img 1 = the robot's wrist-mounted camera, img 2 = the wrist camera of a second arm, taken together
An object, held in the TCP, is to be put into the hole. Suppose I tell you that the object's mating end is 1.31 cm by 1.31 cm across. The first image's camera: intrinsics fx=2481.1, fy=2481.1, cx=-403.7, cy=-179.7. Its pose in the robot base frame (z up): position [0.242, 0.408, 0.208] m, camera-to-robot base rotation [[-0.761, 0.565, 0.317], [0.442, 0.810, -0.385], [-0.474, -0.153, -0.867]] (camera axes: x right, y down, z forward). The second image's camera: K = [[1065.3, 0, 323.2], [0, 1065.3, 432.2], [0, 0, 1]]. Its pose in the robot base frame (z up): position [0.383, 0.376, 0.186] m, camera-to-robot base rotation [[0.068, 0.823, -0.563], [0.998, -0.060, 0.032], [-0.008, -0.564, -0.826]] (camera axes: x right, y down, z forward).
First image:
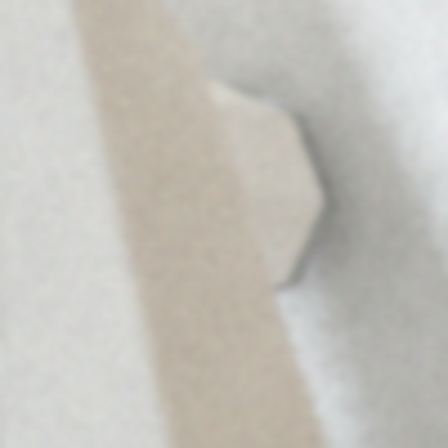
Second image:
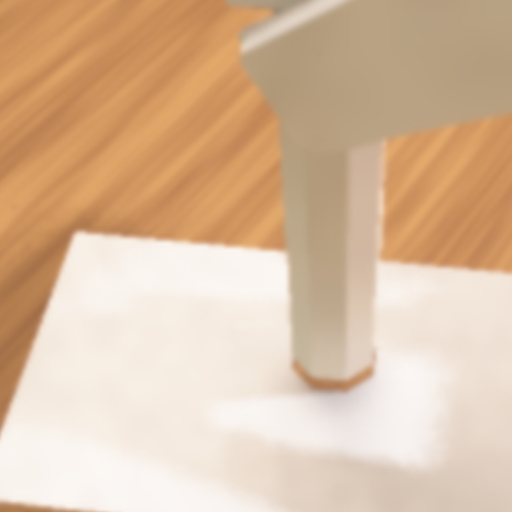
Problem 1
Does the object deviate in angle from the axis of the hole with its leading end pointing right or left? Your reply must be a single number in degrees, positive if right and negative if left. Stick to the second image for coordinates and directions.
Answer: 0
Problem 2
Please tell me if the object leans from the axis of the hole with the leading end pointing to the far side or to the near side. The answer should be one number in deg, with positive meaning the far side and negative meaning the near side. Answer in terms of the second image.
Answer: 0
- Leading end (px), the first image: [208, 193]
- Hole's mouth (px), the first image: [220, 194]
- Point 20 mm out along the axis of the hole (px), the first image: [130, 186]
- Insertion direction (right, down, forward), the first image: [0.47, 0.15, 0.87]
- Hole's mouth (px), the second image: [334, 357]
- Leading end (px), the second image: [334, 346]
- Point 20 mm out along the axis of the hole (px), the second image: [334, 273]
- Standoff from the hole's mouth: 3.0 mm
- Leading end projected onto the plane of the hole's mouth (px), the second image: [334, 357]
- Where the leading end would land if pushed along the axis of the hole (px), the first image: [220, 194]
